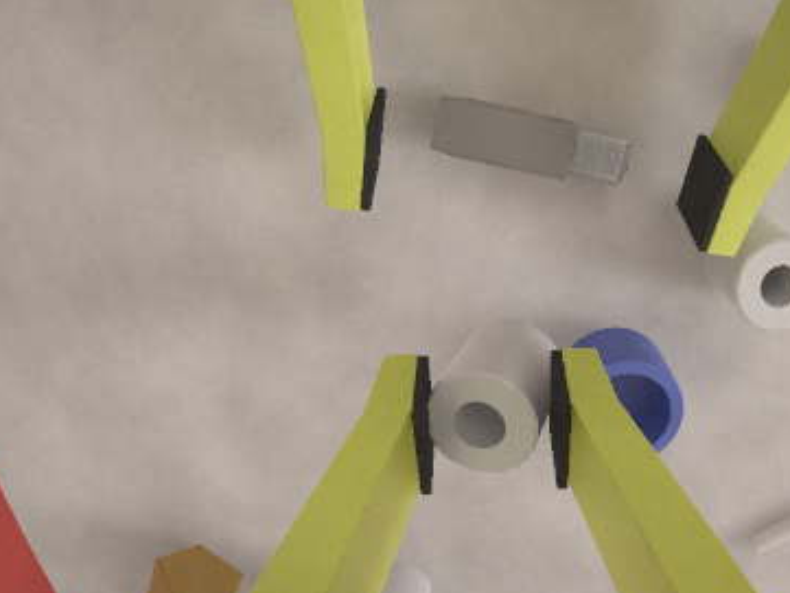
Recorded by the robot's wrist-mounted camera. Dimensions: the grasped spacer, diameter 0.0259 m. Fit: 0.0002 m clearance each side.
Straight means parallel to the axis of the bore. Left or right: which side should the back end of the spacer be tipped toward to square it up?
Right
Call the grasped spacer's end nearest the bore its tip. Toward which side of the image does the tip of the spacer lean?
Right
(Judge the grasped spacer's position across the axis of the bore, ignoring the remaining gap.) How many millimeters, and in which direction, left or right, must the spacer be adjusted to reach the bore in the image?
26.1 mm, right
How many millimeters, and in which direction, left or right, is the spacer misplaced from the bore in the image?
26.1 mm, left
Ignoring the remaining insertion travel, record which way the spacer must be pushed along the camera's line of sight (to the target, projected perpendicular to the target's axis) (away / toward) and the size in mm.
Away, 28.0 mm
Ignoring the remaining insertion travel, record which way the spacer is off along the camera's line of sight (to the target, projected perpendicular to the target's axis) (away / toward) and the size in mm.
Toward, 28.0 mm
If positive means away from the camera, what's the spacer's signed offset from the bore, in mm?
-28.0 mm
